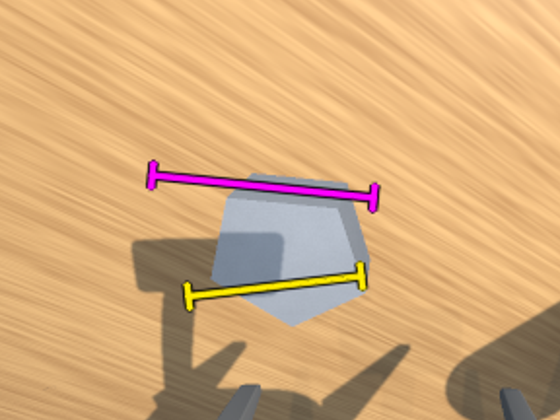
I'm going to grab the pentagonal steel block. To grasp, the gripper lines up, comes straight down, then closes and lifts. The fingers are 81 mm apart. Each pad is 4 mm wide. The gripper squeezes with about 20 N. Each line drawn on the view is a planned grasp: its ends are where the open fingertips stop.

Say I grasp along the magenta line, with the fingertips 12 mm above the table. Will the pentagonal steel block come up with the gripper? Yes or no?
No
